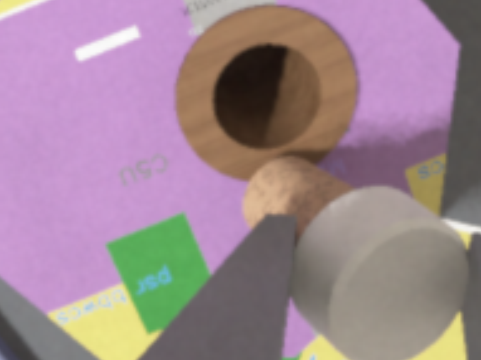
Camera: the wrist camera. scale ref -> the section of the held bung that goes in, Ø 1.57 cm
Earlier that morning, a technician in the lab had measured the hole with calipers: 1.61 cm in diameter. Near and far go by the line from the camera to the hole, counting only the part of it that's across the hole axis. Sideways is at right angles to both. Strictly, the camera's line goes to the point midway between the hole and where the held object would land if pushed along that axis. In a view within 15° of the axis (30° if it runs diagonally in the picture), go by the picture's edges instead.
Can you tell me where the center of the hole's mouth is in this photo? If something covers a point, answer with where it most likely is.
[267, 97]
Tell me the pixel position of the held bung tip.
[281, 197]
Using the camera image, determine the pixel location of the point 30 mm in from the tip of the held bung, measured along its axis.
[391, 287]
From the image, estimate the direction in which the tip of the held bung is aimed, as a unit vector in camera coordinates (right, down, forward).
[-0.46, -0.46, 0.76]
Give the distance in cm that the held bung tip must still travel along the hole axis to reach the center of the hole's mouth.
0.3 cm
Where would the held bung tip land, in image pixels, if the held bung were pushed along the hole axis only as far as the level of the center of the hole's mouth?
[277, 189]
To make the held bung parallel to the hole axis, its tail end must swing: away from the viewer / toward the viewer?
Toward
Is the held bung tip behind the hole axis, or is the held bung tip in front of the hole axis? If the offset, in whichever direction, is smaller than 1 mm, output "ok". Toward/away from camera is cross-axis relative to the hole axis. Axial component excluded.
Behind
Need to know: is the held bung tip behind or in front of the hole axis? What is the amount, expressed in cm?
Behind, 1.4 cm
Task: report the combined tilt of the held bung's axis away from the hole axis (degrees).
18°
